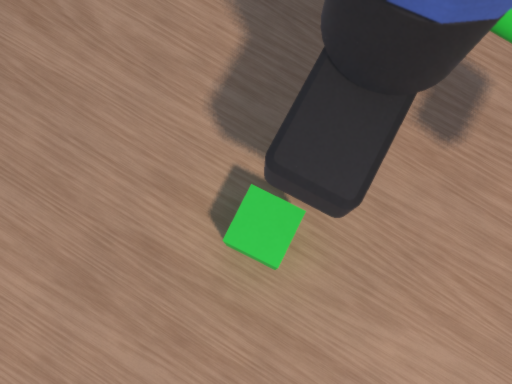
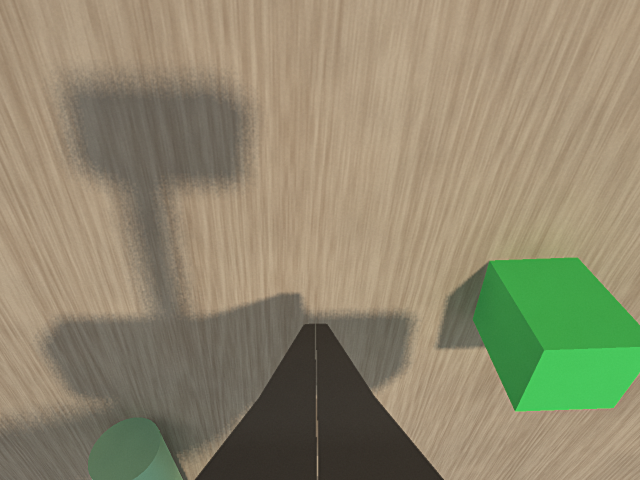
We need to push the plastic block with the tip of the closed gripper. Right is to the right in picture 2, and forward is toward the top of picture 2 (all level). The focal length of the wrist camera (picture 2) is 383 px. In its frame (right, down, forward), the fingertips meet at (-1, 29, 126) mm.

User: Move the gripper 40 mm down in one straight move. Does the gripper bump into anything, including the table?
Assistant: Yes

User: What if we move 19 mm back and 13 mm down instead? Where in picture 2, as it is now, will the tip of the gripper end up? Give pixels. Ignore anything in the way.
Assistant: (315, 335)
